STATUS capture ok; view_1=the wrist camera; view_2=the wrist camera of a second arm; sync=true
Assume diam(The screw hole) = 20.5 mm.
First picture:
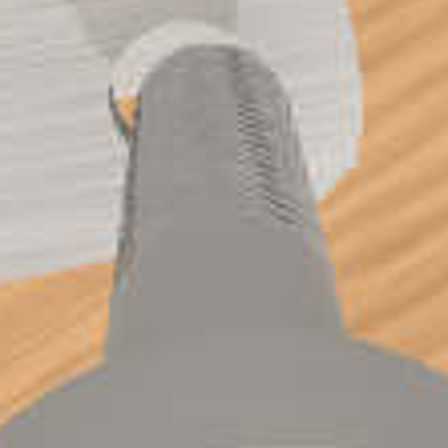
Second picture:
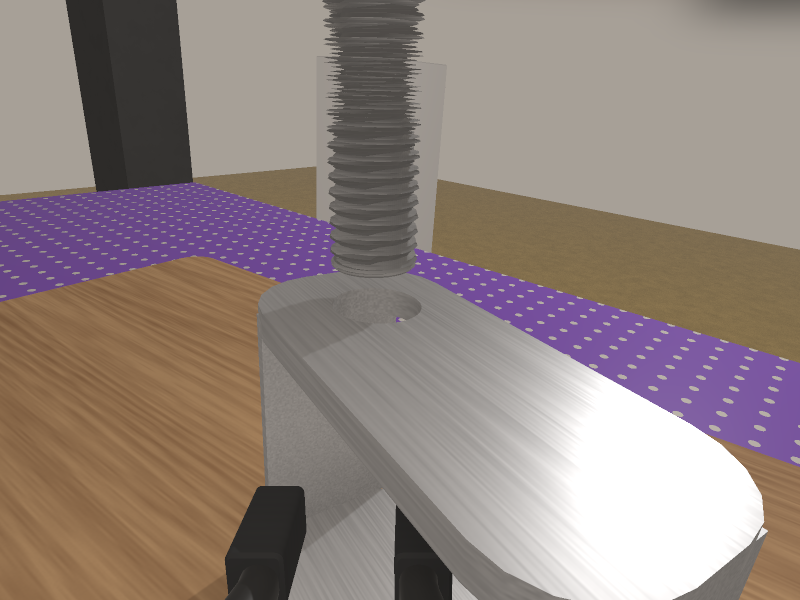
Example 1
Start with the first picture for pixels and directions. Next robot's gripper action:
Tilt the grasped bolt's rear end 2.1° away from the camera, pivoting on its leading end. Shift the grasped bolt 3.2 mm left. Then slide it straight in.
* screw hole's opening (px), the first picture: [187, 95]
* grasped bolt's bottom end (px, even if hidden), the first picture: [212, 114]
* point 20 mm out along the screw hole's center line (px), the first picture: [186, 144]
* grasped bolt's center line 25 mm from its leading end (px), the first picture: [216, 176]
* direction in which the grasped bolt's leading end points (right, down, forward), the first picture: [-0.17, -0.18, 0.97]
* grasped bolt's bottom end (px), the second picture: [373, 264]
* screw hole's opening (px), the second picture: [376, 304]
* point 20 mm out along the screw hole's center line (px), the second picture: [380, 218]
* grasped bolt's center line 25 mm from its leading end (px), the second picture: [373, 151]
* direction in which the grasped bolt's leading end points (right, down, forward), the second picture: [-0.03, 0.92, 0.39]
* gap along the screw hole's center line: 8.7 mm
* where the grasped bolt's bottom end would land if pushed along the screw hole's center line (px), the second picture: [372, 299]
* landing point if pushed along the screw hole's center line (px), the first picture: [211, 94]
